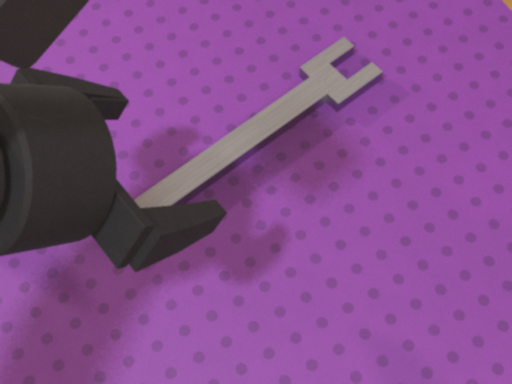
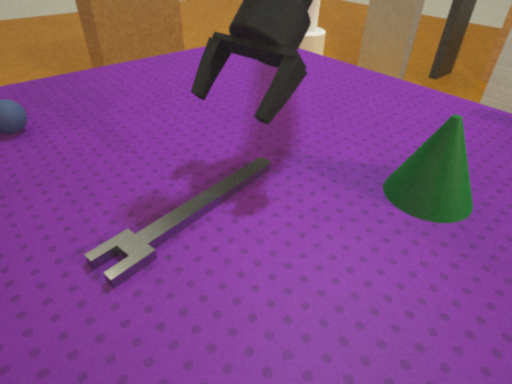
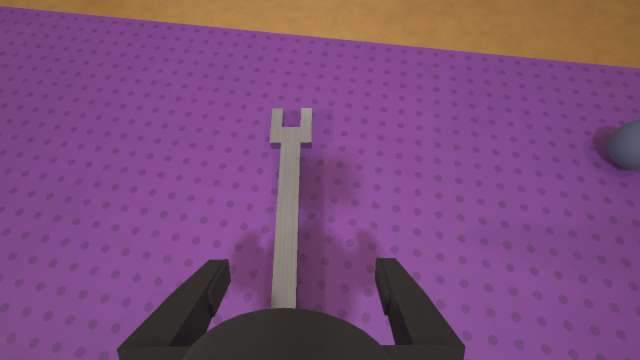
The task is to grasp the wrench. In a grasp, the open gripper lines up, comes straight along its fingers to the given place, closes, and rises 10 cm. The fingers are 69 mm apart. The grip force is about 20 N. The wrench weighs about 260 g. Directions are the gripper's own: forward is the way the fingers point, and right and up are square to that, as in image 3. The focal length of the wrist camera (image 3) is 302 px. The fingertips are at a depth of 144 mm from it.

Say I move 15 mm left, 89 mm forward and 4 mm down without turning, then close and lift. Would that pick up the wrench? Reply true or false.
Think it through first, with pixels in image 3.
Open fingertips: [245, 206] and [335, 205]
Their height above the table: 9 mm
Way in: clear.
The fingers overlap it by 7 mm from their tips.
Width at the pads: 15 mm
Once gripped, the pads press on it head-on.
Weight: about 260 g
Center of mass: [288, 200]
The pads can hold that.
Answer: true
